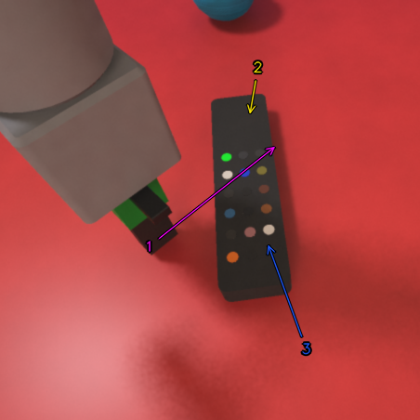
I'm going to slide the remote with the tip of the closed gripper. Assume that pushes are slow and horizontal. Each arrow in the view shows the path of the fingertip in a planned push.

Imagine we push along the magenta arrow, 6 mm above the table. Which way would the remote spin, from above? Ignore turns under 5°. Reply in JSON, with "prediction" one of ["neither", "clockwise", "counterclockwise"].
{"prediction": "clockwise"}

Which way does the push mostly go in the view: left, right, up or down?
right
